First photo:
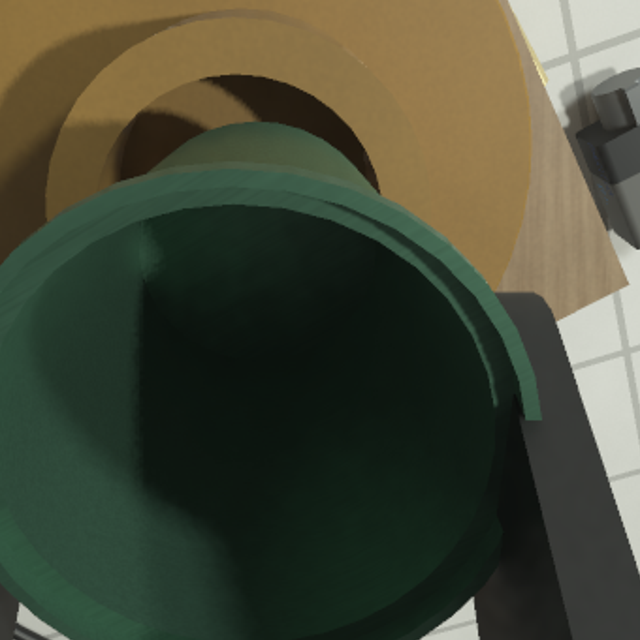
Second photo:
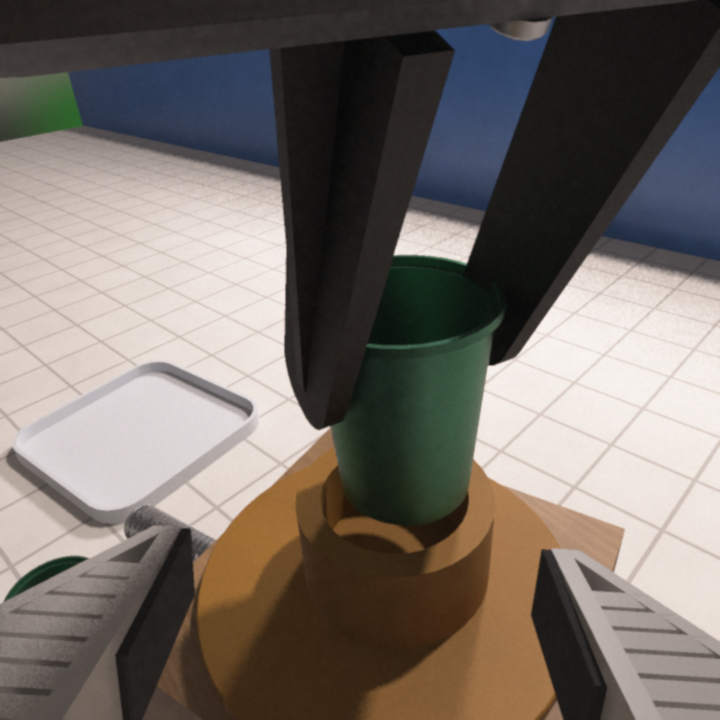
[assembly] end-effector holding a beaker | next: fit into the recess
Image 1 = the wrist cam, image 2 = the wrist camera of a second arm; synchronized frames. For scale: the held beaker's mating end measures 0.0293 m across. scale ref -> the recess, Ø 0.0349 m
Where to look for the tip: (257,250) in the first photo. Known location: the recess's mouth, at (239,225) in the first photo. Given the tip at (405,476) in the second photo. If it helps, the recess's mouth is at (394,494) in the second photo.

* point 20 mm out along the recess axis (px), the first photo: (232,280)
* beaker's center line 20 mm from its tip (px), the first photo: (252,315)
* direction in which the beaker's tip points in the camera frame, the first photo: [0.00, -0.44, 0.90]
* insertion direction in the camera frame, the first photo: [-0.01, -0.44, 0.90]
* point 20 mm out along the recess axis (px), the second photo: (392,427)
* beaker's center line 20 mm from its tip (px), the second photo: (403,407)
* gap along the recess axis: 5.6 mm
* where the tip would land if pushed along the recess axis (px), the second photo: (405,494)
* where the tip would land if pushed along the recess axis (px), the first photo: (258,237)
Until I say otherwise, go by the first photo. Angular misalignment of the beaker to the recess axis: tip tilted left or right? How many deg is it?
1° right
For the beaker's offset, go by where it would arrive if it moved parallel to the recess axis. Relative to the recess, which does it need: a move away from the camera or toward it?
toward
